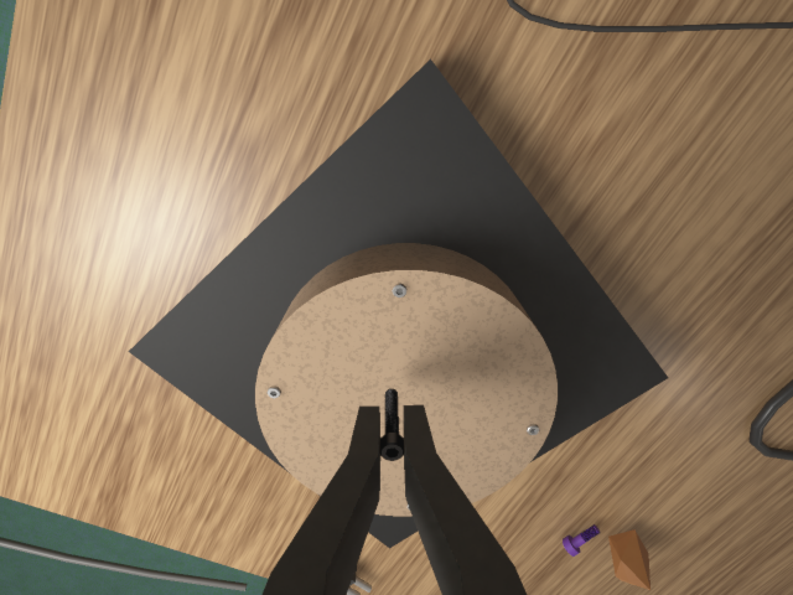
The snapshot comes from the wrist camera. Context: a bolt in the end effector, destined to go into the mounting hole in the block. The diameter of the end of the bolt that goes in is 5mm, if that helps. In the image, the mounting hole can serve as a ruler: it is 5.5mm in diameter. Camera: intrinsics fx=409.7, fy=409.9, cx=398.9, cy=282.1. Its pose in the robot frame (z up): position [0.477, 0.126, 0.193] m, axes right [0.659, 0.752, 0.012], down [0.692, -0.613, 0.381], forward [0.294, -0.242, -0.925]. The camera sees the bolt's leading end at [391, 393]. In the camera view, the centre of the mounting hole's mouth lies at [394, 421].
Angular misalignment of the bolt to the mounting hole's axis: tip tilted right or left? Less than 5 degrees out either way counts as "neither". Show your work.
Tip at [391, 393]
20 mm back along its center line: [391, 431]
If it were straight, that would be at [391, 431]
The difference has a component of 0.8 px right
At about 3.0 px/mm, that's 0.8 / 3.0 = 0.3 mm
Its rear end leans asin(0.3 / 20) = 1° that way, so its tip points left
Final answer: neither
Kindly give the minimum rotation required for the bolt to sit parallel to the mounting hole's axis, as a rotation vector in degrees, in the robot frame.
[0, -1, 0]
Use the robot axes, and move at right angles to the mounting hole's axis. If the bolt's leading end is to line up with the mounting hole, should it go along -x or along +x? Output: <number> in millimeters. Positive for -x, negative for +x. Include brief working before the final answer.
Move right ≈ 1.3 mm, along [0.67, 0.75, 0.00]
Move to the far side ≈ 21.9 mm, along [0.75, -0.67, 0.00]
x: 1.3 × 0.67 + 21.9 × 0.75 = 17.3 mm
Final answer: -17.3
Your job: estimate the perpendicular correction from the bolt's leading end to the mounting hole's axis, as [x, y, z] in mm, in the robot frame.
[17.2, -13.6, 0.0]
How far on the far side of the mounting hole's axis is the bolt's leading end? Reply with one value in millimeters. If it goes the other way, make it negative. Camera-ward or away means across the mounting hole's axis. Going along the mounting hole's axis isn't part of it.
-21.9
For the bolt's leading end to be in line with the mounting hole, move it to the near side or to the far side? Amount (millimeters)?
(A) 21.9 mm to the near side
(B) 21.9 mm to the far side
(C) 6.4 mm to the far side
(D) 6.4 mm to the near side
B
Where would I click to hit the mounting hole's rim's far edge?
[394, 426]
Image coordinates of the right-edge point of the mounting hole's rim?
[401, 421]
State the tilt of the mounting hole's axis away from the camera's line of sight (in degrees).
41 degrees
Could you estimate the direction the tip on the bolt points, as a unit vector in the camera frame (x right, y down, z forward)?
[-0.03, -0.39, 0.92]
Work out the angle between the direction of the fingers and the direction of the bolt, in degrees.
0 degrees
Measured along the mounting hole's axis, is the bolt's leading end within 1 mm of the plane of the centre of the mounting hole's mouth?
no
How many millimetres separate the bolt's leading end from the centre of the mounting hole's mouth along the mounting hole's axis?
10.0 mm
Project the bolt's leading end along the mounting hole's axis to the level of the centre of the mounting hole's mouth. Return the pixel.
[391, 377]
